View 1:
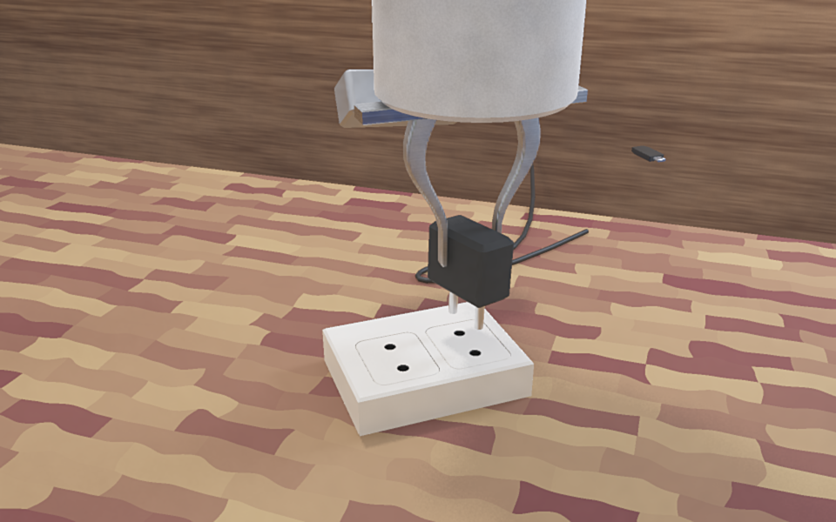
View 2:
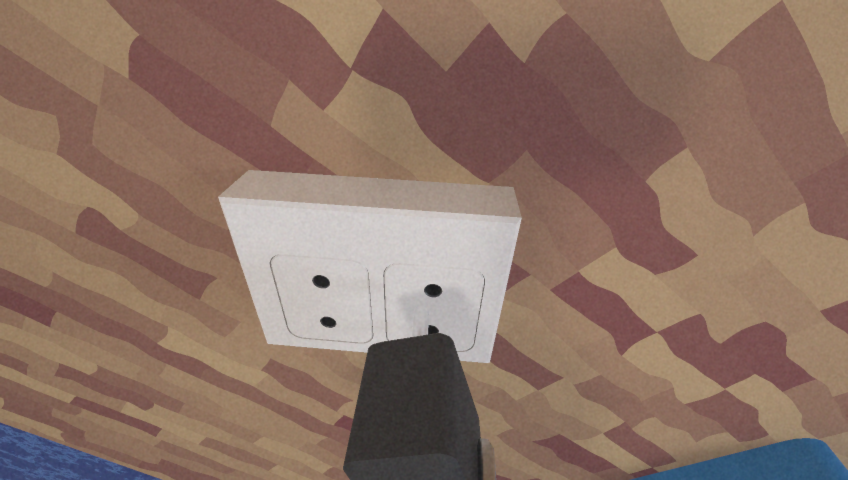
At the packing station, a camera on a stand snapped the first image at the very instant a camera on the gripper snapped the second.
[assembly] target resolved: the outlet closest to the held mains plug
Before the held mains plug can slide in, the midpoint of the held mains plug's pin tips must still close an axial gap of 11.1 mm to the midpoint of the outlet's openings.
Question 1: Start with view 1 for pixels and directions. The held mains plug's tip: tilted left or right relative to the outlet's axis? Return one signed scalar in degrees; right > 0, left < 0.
-1
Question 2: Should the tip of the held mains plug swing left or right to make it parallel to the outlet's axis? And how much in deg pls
1° right
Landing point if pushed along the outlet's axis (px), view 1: (464, 340)
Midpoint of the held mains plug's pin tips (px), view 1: (465, 320)
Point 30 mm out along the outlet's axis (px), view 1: (468, 288)
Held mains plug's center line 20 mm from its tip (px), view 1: (467, 283)
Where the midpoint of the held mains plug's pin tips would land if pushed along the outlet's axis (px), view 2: (431, 306)
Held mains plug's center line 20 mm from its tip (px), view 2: (427, 392)
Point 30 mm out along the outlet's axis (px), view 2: (424, 395)
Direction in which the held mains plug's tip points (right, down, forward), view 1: [-0.03, 0.91, 0.41]
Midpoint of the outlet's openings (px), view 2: (431, 311)
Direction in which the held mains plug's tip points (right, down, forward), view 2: [0.04, -0.56, 0.83]
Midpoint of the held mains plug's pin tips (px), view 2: (429, 332)
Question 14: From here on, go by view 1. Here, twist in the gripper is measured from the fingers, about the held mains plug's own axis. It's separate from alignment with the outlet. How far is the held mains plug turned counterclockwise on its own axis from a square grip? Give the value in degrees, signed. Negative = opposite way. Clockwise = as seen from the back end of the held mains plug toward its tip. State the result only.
+17
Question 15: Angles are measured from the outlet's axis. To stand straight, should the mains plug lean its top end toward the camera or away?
toward
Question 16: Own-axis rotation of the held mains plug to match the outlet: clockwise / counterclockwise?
Clockwise
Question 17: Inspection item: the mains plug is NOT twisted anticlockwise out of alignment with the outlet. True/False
False
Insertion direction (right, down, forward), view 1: [0.00, 0.90, 0.44]
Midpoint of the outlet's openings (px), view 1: (467, 342)
